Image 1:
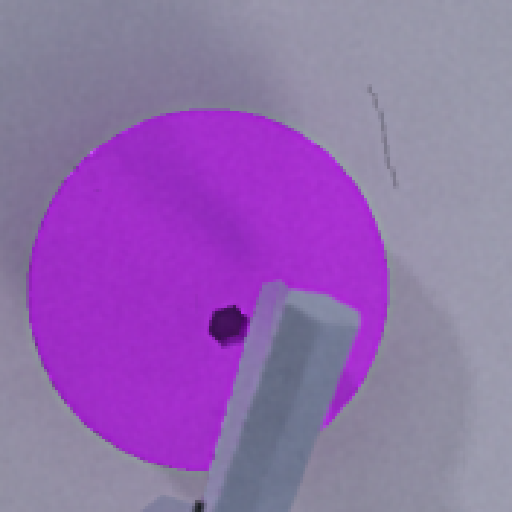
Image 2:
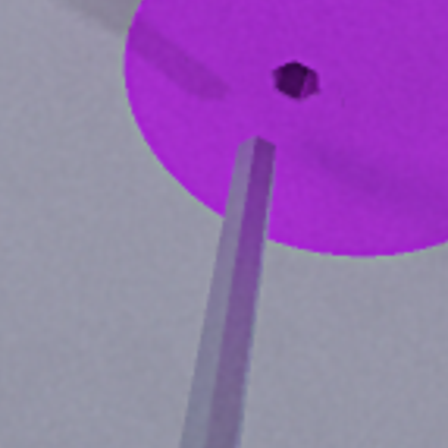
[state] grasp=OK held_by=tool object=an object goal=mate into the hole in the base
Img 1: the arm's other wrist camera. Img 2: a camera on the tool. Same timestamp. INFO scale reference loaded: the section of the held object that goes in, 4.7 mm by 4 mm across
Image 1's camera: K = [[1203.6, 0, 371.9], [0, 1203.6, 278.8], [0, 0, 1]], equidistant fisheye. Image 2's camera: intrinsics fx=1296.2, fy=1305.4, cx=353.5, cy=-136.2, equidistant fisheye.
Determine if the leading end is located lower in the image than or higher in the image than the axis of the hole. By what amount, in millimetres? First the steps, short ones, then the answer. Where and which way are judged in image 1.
Leading end at (275, 296), hole at (229, 326)
Gap along the axis ≈ 5.6 mm
Pushed straight in, it lands at (268, 291)
Its miss has a component of 33.3 px toward the top of the picture
Scale that way ≈ 7.72 px/mm
Offset = 33.3 / 7.72 = 4.3 mm
=> higher, 4.3 mm
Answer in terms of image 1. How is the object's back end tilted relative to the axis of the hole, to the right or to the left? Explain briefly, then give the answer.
Leading end at (275, 296)
50 mm back along its center line: (231, 483)
If it were straight, that would be at (376, 361)
The difference has a component of 140.3 px to the left
At about 11.61 px/mm, that's 140.3 / 11.61 = 12.1 mm
Its back end leans asin(12.1 / 50) = 14° that way, so its leading end points to the right
=> left
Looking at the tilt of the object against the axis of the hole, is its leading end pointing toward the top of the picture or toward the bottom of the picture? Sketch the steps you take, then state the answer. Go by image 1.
Leading end at (275, 296)
50 mm back along its center line: (231, 483)
If it were straight, that would be at (376, 361)
The difference has a component of 121.9 px toward the bottom of the picture
At about 11.52 px/mm, that's 121.9 / 11.52 = 10.6 mm
Its back end leans asin(10.6 / 50) = 12° that way, so its leading end points toward the top of the picture
=> up
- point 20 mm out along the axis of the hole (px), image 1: (252, 349)
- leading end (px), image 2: (257, 153)
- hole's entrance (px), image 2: (295, 82)
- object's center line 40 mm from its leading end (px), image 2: (222, 368)
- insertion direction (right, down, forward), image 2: [0.16, -0.49, 0.86]
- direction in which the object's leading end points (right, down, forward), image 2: [0.00, -0.23, 0.97]
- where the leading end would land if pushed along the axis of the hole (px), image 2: (268, 119)
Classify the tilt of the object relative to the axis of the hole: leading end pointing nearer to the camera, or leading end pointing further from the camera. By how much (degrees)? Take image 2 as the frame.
further, 18°
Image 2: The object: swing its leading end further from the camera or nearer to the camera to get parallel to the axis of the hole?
nearer
